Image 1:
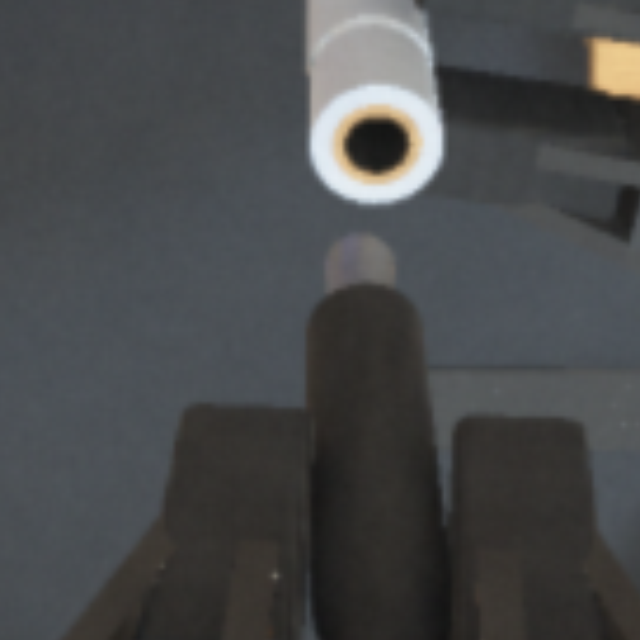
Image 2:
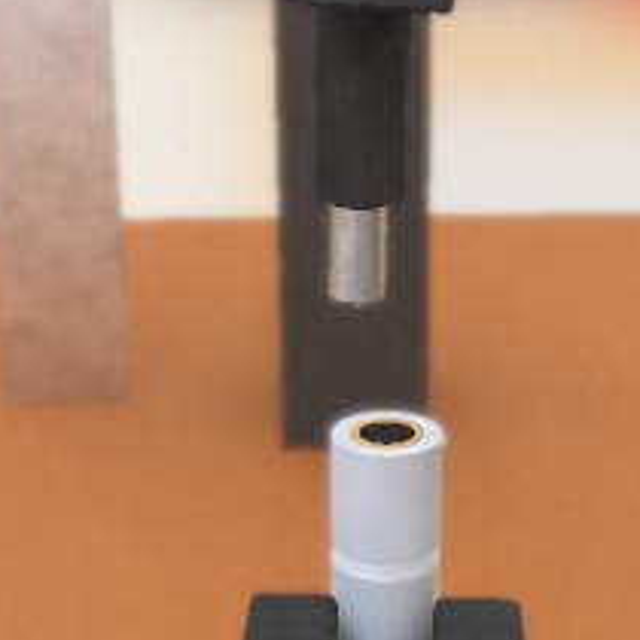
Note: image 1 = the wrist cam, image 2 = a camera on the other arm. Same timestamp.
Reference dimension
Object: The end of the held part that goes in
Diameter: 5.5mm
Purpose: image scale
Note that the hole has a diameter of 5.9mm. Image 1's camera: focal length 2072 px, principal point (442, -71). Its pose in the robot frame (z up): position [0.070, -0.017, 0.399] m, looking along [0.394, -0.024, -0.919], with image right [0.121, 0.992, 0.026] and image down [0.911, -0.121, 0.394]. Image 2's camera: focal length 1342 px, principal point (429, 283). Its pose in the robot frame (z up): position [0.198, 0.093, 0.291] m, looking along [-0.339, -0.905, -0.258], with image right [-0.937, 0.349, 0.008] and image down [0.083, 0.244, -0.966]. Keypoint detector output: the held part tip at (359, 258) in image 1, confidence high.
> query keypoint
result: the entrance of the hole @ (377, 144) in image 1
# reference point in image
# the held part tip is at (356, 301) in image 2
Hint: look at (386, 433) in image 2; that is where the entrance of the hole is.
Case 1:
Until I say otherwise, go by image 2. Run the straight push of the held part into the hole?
No. Move the held part 3 mm right and 1 mm closer to the camera. Then push it straight in.
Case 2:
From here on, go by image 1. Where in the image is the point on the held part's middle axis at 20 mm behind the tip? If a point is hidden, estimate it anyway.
(369, 403)
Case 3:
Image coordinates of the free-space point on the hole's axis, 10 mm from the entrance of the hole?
(381, 204)
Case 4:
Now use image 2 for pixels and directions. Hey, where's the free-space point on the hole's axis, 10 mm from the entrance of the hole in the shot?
(388, 341)
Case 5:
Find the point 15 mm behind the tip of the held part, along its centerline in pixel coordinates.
(360, 154)
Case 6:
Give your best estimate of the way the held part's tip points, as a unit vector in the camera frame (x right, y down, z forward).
[-0.04, 0.95, 0.30]
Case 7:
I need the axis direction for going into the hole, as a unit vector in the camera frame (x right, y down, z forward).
[-0.02, 0.95, 0.30]
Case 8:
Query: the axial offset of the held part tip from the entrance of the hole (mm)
14
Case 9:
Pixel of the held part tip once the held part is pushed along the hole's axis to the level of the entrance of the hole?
(356, 427)
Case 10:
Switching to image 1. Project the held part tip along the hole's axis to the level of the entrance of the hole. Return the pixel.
(354, 174)
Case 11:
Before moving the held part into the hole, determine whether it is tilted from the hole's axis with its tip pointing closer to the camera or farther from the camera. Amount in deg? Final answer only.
1° farther
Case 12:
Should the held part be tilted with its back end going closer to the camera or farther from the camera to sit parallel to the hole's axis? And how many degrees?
1° farther
